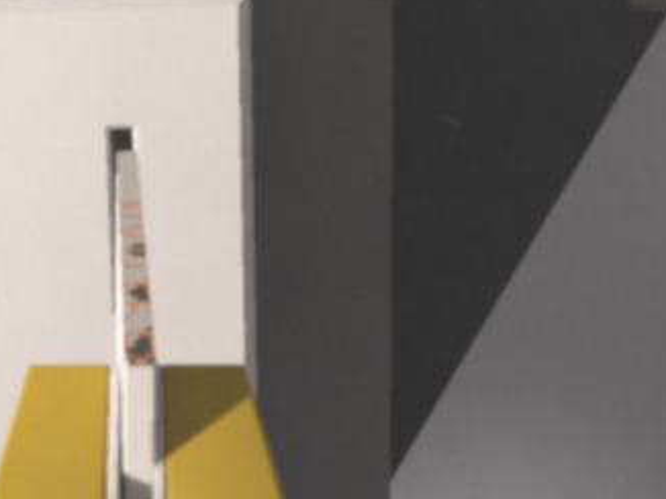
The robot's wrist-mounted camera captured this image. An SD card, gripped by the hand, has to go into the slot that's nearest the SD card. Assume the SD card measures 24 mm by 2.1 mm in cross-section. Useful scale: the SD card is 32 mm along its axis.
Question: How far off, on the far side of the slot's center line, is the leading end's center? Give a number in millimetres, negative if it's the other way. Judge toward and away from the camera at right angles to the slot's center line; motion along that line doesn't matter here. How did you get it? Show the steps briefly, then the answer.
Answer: Leading end at (126, 258), slot at (125, 221)
Gap along the axis ≈ 24.7 mm
Pushed straight in, it lands at (125, 181)
Its miss has a component of 40.0 px closer to the camera
Scale that way ≈ 7.32 px/mm
Offset = 40.0 / 7.32 = 5.5 mm
So: -5.5

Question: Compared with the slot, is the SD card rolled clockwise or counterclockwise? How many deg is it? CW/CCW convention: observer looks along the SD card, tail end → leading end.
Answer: Clockwise, 2 degrees

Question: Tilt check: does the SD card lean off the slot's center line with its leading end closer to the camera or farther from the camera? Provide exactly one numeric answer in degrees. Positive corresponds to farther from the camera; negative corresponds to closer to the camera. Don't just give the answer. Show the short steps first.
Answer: Leading end at (126, 258)
20 mm back along its center line: (133, 392)
If it were straight, that would be at (129, 360)
The difference has a component of 33.8 px farther from the camera
At about 11.63 px/mm, that's 33.8 / 11.63 = 2.9 mm
Its tail end leans asin(2.9 / 20) = 8° that way, so its leading end points closer to the camera
So: -8

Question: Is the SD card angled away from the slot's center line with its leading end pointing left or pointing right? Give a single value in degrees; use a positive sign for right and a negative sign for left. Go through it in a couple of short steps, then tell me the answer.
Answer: Leading end at (126, 258)
20 mm back along its center line: (133, 392)
If it were straight, that would be at (129, 360)
The difference has a component of 3.6 px right
At about 12.42 px/mm, that's 3.6 / 12.42 = 0.3 mm
Its tail end leans asin(0.3 / 20) = 1° that way, so its leading end points left
So: -1
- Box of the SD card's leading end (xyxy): [116, 150, 137, 357]
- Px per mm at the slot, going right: 7.6
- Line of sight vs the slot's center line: 21 degrees
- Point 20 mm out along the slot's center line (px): (126, 288)
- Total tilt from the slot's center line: 8 degrees
